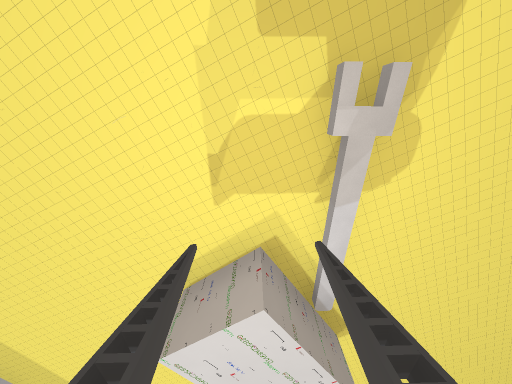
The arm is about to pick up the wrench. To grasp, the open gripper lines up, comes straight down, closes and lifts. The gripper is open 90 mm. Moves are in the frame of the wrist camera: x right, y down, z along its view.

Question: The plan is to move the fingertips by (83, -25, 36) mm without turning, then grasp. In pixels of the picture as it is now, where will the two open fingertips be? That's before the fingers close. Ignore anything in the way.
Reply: (296, 209) and (390, 207)

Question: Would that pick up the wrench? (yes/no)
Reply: yes
